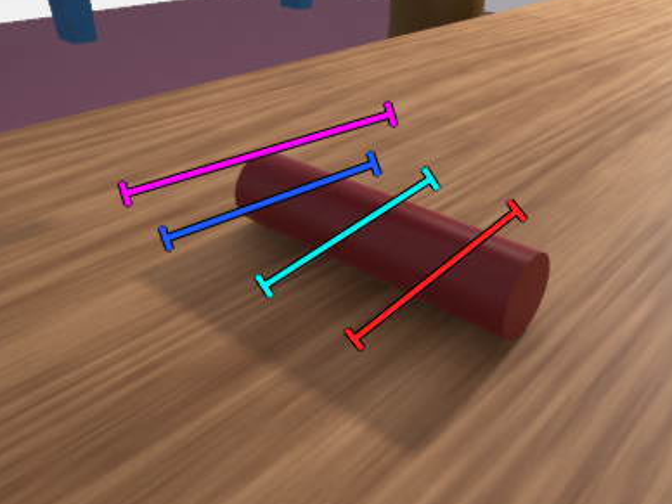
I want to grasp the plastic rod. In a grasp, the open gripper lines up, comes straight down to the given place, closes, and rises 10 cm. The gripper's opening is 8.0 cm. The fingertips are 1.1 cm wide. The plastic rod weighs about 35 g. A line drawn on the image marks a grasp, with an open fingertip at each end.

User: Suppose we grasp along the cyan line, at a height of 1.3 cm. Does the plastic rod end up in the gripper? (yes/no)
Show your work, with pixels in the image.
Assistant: Open fingertips: [264, 285] and [430, 178]
Way in: clear.
The fingers overlap it by 1.1 cm from their tips.
Width at the pads: 2.3 cm
Once gripped, the pads press on it about 5° from head-on.
Weight: about 35 g
Center of mass: [376, 233], 0.6 cm horizontally from the middle of where it's gripped
The pads can hold that.
Answer: yes
